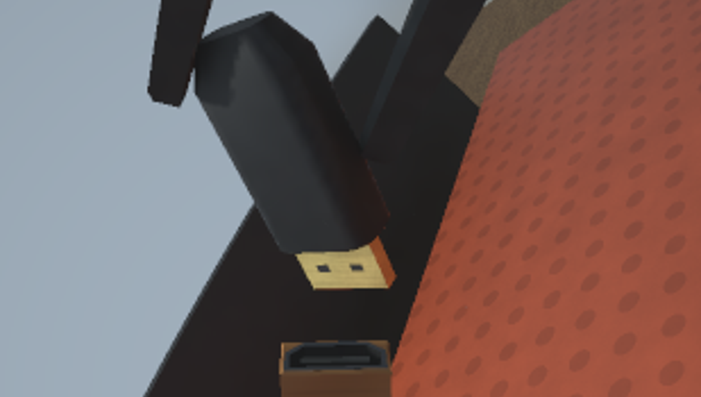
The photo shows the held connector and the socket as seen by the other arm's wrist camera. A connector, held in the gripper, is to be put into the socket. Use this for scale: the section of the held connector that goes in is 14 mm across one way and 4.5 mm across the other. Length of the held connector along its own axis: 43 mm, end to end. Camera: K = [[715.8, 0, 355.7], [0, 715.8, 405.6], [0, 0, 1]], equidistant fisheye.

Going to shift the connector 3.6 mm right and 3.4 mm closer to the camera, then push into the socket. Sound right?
No. That move goes the wrong way. Tilt the connector's back end 22 degrees right, pivoting on its leading end. Twist it 31 degrees counterclockwise, as seen from its back end. Move the connector 3.6 mm left and 3.4 mm closer to the camera. Then push it straight in.
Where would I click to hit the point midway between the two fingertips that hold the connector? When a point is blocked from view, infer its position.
(271, 124)
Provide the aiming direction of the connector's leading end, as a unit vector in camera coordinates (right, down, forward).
[0.37, 0.67, 0.64]
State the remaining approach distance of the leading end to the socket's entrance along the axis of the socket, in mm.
12.3 mm
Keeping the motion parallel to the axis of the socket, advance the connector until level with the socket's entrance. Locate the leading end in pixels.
(357, 342)
